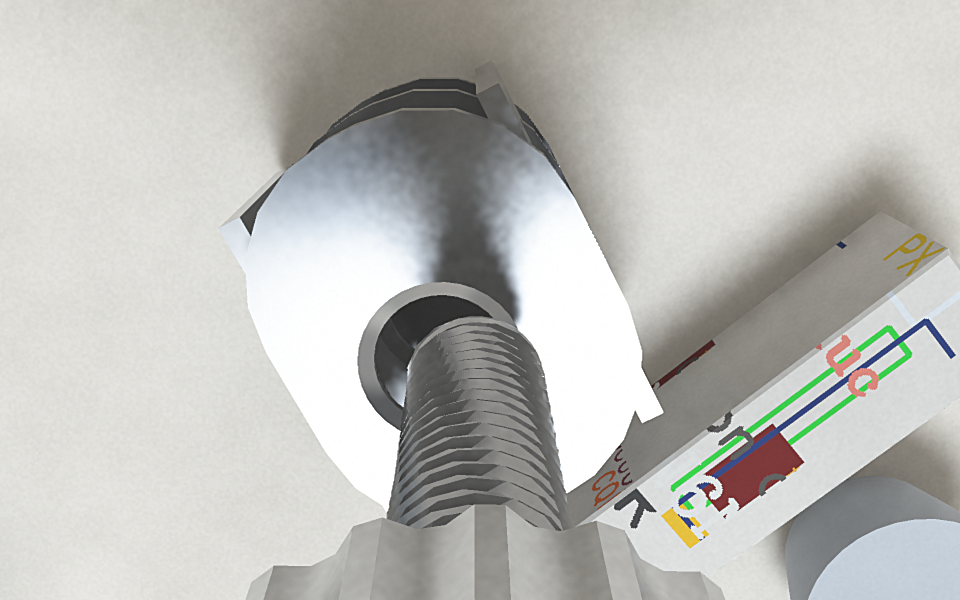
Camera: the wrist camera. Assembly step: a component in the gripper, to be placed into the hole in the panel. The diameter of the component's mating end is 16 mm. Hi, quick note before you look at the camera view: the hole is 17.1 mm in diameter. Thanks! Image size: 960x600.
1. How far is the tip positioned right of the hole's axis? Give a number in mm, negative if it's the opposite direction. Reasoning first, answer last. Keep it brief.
Tip at (476, 378), hole at (441, 363)
Gap along the axis ≈ 11.6 mm
Pushed straight in, it lands at (476, 346)
Its miss has a component of 34.0 px right
Scale that way ≈ 8.04 px/mm
Offset = 34.0 / 8.04 = 4.2 mm
=> 4.2
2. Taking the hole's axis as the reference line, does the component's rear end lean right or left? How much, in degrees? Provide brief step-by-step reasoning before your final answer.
Tip at (476, 378)
30 mm back along its center line: (478, 510)
If it were straight, that would be at (477, 496)
The difference has a component of 0.7 px right
At about 11.38 px/mm, that's 0.7 / 11.38 = 0.1 mm
Its rear end leans asin(0.1 / 30) = 0° that way
=> 0 degrees
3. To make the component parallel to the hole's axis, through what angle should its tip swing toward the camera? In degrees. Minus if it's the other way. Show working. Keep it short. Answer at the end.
If it were straight, the component would be seen about 20° from end-on
It's seen about 23° from end-on
Its rear end leans 23 - 20 = 3° away from the camera, so its tip points toward the camera
=> -3
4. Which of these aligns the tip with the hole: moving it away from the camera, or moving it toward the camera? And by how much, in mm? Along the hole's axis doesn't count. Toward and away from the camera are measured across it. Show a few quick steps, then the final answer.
Tip at (476, 378), hole at (441, 363)
Gap along the axis ≈ 11.6 mm
Pushed straight in, it lands at (476, 346)
Its miss has a component of 18.4 px toward the camera
Scale that way ≈ 7.62 px/mm
Offset = 18.4 / 7.62 = 2.4 mm
=> away, 2.4 mm
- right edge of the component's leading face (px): (539, 380)
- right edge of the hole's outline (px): (509, 365)
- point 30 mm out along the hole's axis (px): (433, 464)
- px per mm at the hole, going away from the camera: 7.6
